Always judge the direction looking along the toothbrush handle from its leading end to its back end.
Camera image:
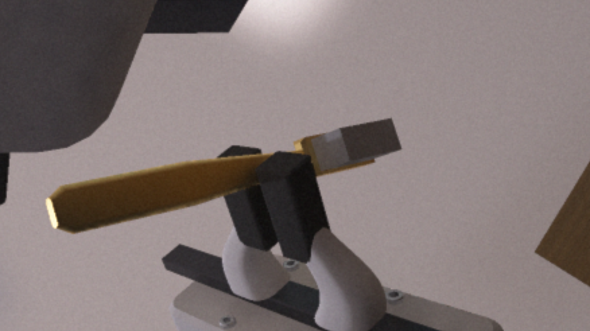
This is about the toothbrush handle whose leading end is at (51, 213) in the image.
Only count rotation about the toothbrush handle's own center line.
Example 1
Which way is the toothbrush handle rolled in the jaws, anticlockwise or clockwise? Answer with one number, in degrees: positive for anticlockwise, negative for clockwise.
+24.6
